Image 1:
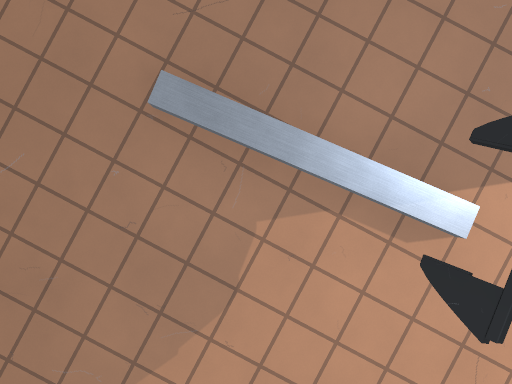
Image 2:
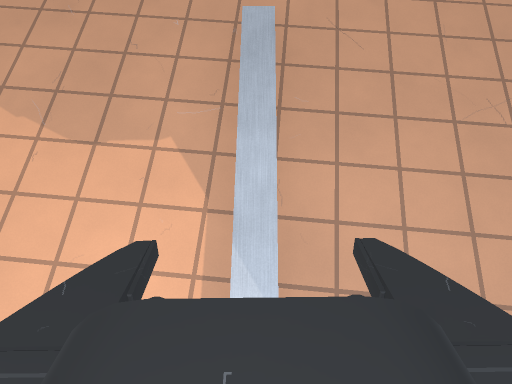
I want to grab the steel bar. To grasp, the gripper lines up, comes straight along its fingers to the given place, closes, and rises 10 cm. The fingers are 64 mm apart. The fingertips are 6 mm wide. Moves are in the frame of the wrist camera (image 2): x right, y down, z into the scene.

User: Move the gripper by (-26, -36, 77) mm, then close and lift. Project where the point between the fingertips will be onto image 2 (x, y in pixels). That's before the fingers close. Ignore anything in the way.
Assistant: (209, 158)

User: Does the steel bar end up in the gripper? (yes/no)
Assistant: no

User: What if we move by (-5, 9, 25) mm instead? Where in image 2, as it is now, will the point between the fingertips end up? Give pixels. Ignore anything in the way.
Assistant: (243, 259)

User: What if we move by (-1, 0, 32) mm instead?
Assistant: (252, 234)

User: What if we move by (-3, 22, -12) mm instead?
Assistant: (245, 328)

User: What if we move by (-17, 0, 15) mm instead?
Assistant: (209, 240)
